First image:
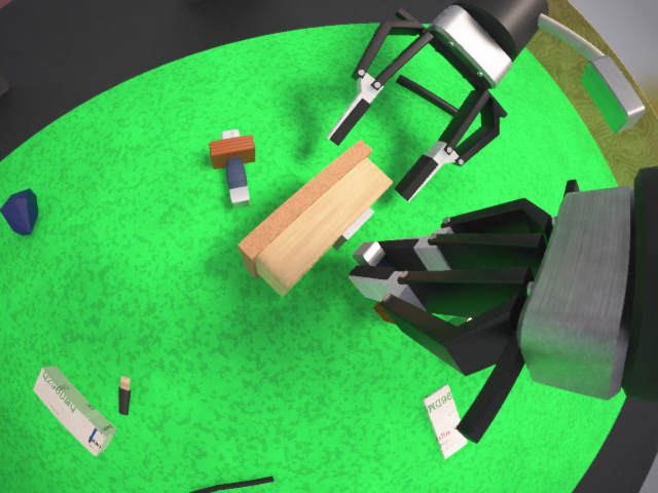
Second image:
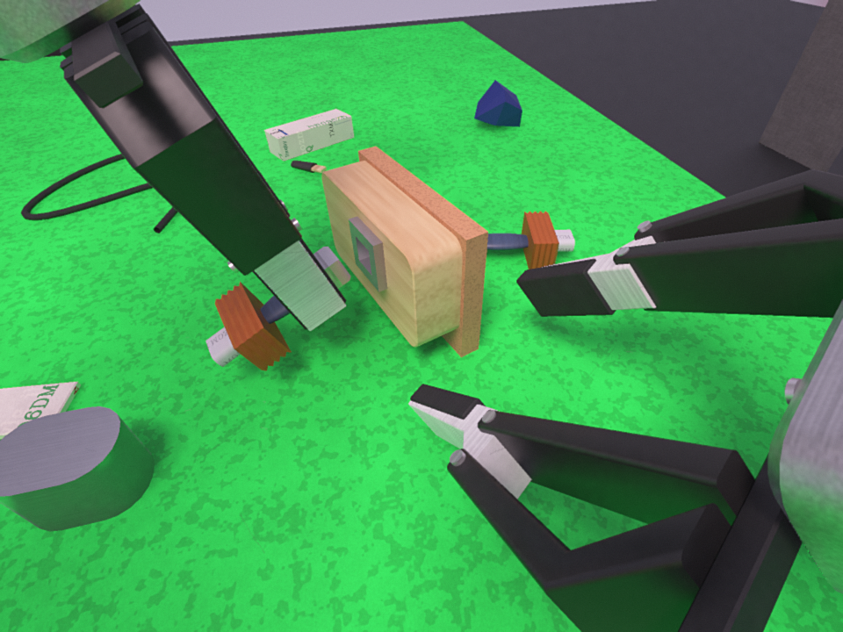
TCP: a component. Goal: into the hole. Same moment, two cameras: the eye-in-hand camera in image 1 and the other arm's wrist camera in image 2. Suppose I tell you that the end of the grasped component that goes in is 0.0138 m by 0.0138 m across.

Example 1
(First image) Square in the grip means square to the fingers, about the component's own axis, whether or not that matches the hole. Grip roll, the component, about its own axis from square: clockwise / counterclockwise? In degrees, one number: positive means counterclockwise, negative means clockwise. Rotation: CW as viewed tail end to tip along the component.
0

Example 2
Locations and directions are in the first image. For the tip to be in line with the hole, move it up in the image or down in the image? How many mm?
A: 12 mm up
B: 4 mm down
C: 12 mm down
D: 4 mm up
D

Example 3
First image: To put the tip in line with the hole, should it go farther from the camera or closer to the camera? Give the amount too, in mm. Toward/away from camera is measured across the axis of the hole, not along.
0 mm

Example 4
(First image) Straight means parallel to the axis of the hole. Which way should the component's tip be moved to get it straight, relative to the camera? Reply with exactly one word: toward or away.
away

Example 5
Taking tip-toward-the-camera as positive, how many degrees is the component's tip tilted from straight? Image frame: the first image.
19 degrees

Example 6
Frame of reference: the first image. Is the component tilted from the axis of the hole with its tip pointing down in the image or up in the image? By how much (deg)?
up, 8 degrees

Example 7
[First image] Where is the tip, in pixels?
(363, 248)

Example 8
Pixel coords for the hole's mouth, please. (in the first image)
(355, 232)

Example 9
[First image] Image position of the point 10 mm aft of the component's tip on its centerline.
(372, 259)

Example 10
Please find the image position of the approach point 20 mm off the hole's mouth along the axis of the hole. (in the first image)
(377, 253)

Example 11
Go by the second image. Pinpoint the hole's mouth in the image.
(363, 255)

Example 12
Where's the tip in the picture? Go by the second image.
(339, 261)

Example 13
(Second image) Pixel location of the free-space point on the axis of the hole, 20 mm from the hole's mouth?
(323, 270)

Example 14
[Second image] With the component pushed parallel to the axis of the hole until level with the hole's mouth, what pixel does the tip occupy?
(360, 254)

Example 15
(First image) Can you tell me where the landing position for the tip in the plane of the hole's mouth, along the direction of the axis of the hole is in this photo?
(351, 236)
